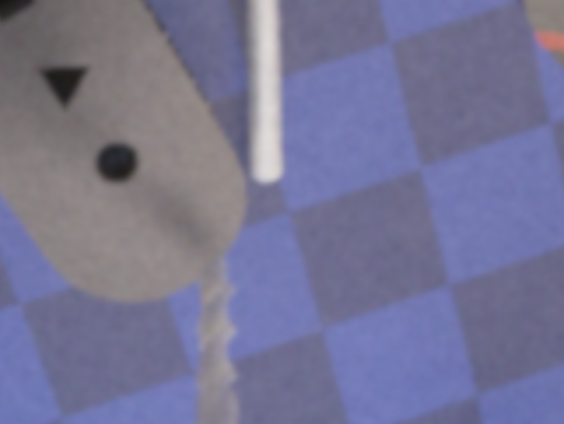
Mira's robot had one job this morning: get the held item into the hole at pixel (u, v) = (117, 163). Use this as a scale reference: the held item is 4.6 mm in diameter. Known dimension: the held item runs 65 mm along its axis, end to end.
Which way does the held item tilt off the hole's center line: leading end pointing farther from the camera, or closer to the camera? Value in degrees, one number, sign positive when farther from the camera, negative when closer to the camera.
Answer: 7
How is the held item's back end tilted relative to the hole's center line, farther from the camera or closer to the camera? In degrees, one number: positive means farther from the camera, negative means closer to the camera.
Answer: -7
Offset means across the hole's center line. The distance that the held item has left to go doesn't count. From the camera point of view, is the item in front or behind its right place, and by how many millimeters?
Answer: Behind, 17 mm
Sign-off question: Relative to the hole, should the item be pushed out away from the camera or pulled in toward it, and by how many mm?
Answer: In toward the camera, 17 mm
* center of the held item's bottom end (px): (217, 270)
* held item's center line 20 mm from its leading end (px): (217, 337)
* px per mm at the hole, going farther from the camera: 7.1
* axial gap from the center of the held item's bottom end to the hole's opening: 4 mm
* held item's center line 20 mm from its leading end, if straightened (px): (248, 345)
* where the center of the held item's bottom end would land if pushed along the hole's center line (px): (211, 255)
